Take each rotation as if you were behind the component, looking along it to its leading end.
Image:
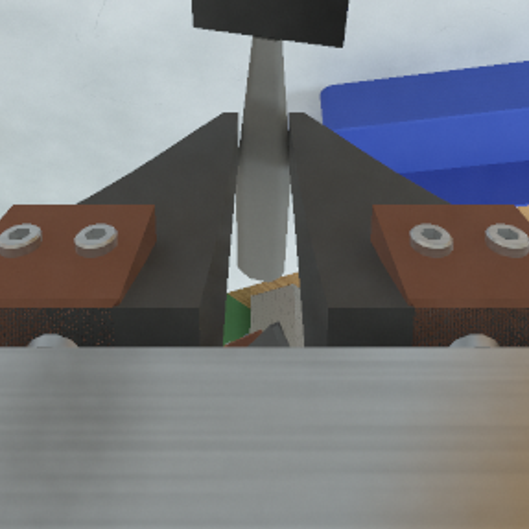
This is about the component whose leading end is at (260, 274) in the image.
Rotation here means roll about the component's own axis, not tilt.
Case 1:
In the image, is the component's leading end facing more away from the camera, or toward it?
away
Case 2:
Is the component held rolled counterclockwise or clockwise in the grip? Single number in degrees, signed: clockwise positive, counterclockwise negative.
13
